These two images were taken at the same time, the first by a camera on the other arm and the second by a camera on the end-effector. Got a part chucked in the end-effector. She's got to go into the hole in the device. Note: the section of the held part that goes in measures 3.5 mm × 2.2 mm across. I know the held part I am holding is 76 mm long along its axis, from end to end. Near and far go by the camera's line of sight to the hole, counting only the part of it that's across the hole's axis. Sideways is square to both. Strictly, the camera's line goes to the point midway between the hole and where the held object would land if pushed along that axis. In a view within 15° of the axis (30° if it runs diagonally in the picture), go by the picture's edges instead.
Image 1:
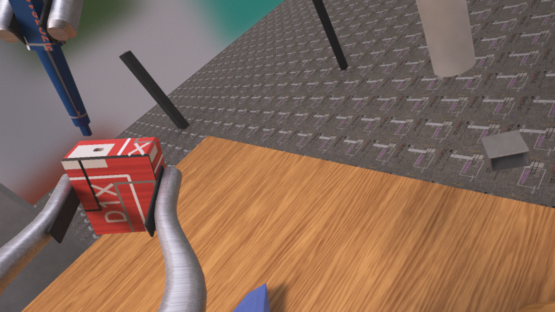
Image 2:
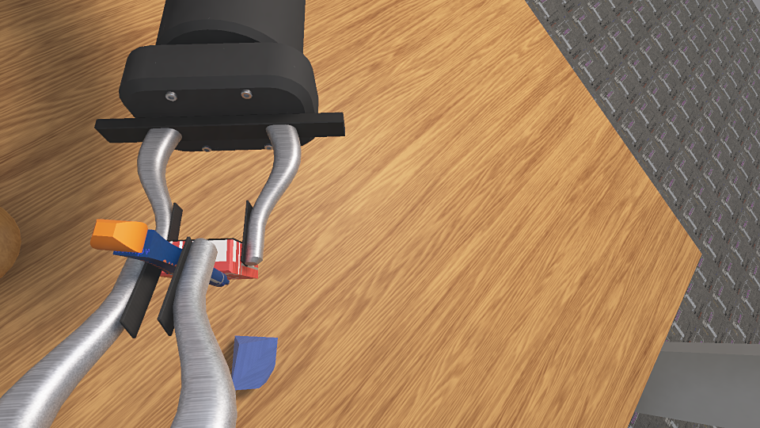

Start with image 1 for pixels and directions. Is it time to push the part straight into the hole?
Not yet. Swing the part's tail end 2° to the right and 6° away from the viewer, pivoting on its tip. Twist it 6° anticlockwise, as seen from its tail end. Shift the part 1.6 mm to the right and 15.4 mm toward the viewer. Then guide it straight in.

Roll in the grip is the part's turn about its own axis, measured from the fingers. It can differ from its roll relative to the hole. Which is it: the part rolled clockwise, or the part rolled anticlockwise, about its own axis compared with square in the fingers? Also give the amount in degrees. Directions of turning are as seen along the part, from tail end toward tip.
Can't tell exactly from this view: somewhere between 32° clockwise and 4° clockwise. I'd look again from closer, or from another side.
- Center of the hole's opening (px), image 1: [98, 149]
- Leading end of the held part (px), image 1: [87, 134]
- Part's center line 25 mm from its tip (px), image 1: [61, 77]
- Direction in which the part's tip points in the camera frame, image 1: [0.00, 0.78, 0.63]
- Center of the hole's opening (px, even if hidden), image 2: [203, 251]
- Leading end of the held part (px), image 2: [225, 282]
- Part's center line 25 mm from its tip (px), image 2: [198, 270]
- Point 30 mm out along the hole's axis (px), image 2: [167, 241]
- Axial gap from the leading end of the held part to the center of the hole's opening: 0.3 mm
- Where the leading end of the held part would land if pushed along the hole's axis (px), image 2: [225, 282]
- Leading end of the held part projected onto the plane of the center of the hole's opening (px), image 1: [88, 135]
